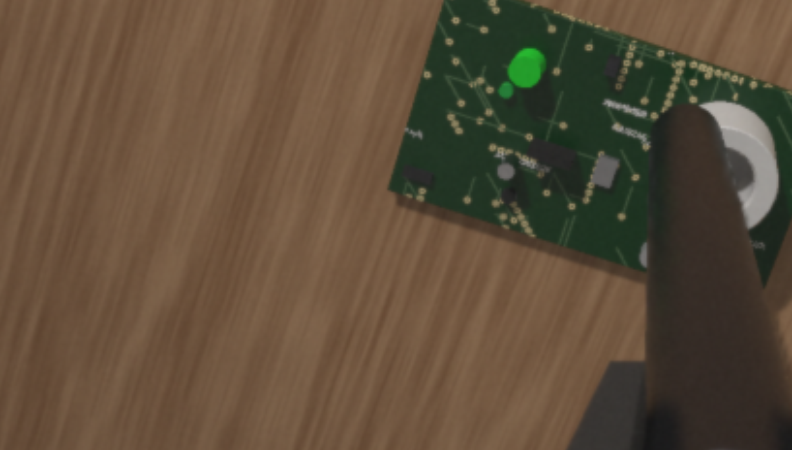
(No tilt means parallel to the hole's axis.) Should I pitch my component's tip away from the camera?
No.
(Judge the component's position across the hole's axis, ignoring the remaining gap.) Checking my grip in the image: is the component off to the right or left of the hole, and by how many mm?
Left, 7.7 mm
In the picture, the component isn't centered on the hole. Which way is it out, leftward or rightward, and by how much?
Leftward, 7.7 mm
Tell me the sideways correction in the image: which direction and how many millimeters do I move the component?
Right, 7.7 mm
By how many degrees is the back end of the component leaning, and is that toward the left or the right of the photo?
3.7°, toward the right.
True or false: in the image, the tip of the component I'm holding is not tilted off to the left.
False
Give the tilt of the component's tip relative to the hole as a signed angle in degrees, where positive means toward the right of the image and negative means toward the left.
-3.7°
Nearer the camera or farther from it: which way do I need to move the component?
Farther from it.
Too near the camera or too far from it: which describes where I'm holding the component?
Too near the camera.
